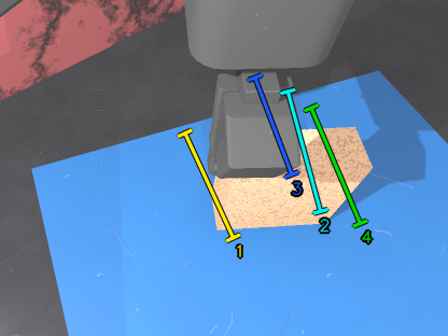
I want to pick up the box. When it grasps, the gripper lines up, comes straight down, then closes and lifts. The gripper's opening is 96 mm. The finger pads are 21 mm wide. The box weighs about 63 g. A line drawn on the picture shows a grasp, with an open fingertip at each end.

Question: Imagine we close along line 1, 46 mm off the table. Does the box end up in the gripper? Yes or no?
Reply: No
